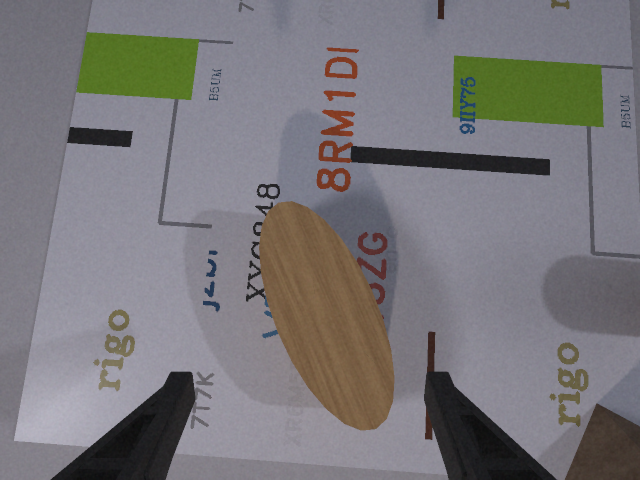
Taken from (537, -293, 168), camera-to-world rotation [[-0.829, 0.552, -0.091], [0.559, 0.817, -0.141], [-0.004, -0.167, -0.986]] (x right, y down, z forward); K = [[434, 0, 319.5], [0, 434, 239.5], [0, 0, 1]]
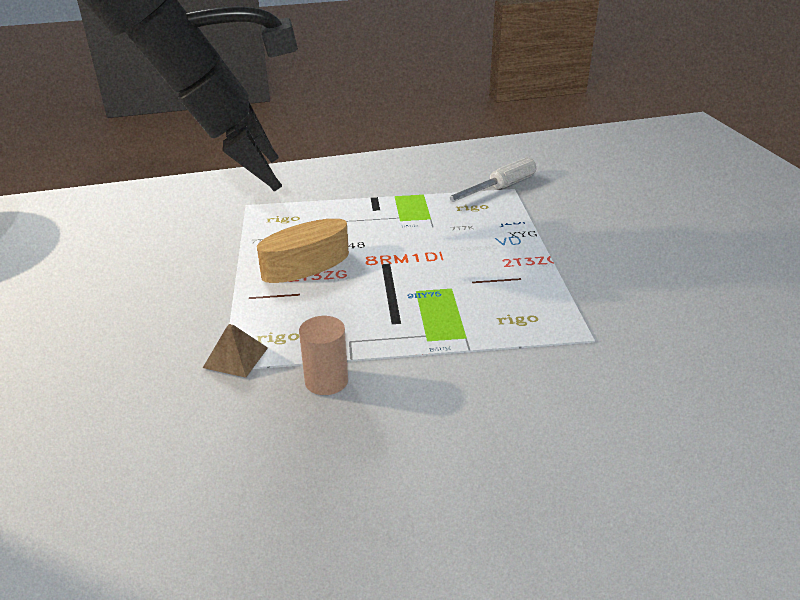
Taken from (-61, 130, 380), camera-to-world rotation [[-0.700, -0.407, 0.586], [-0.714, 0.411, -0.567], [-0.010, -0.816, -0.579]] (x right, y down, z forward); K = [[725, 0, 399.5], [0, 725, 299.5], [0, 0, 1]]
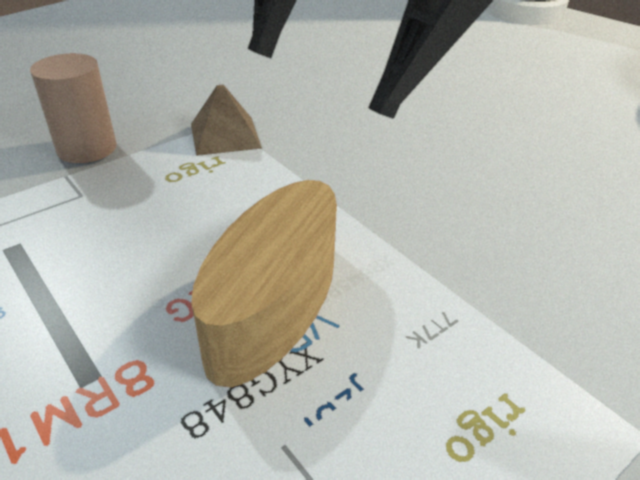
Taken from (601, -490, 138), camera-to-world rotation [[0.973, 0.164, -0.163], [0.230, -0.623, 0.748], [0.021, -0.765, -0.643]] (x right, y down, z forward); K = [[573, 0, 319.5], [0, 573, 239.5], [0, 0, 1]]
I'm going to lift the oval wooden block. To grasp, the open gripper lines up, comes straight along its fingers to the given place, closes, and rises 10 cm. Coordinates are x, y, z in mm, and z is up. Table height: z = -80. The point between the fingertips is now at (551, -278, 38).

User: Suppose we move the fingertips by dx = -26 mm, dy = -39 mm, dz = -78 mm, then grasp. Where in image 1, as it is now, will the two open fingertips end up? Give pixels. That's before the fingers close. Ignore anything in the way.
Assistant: (244, 258) and (381, 258)

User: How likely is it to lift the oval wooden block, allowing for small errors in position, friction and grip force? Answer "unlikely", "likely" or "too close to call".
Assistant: too close to call
